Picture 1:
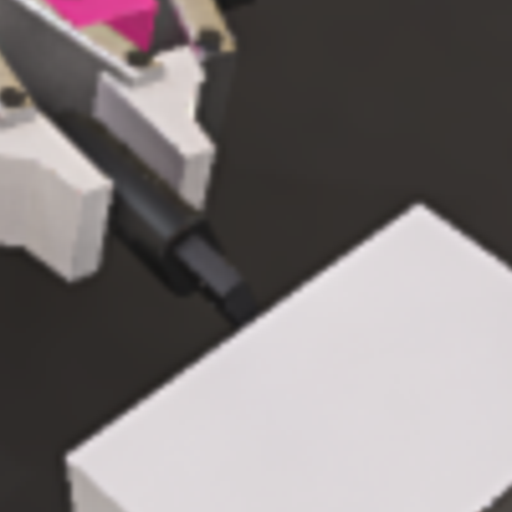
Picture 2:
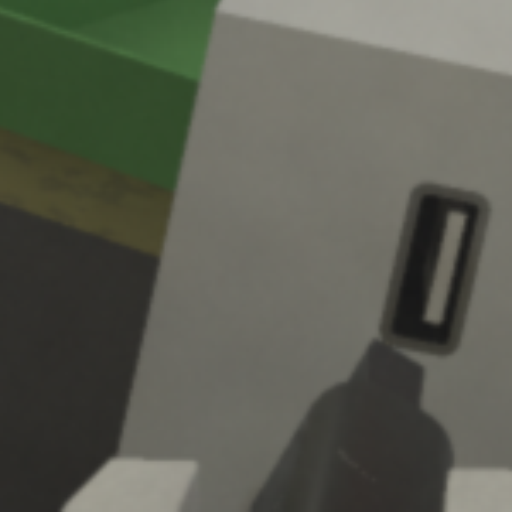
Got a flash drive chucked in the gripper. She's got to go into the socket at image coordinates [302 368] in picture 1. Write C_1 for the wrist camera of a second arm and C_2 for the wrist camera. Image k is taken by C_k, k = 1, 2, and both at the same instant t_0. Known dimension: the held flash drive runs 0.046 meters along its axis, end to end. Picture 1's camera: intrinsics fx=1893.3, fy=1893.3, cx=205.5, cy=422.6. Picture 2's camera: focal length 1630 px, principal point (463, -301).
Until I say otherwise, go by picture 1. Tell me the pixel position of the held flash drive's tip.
(242, 306)
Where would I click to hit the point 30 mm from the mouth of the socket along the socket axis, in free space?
(164, 256)
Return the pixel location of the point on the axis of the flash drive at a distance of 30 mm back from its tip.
(122, 192)
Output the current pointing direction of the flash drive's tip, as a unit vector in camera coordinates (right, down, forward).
[0.63, 0.63, -0.46]
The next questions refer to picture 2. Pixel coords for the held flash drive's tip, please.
(359, 420)
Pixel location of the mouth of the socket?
(434, 269)
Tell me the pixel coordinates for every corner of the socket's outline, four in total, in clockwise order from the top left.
(422, 192), (480, 204), (447, 346), (389, 334)
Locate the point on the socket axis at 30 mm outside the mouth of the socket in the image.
(437, 458)
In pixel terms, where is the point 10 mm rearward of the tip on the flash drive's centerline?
(345, 489)
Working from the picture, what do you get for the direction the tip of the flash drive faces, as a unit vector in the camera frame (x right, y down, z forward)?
[0.03, -0.02, 1.00]
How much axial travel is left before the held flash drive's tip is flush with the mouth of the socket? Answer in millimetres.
18 mm
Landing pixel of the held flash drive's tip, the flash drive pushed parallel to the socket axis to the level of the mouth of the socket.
(367, 313)
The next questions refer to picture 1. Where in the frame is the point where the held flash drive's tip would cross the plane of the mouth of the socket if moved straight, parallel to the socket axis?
(324, 372)
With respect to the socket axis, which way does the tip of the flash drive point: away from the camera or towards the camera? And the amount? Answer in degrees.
0 degrees
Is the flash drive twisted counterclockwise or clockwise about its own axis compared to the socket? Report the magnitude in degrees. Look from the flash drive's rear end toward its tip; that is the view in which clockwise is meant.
clockwise, 18 degrees
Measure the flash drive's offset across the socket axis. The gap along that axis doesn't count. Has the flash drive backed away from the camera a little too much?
Yes
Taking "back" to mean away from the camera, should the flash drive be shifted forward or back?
forward
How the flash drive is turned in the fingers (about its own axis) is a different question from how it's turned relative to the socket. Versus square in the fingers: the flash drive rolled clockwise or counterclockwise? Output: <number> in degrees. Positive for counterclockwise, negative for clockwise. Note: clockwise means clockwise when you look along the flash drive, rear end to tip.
-31
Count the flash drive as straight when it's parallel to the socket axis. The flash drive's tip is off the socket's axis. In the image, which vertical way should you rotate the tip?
Up
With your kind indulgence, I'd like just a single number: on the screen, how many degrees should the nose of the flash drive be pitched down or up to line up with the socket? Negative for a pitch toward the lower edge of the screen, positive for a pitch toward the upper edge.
+4°
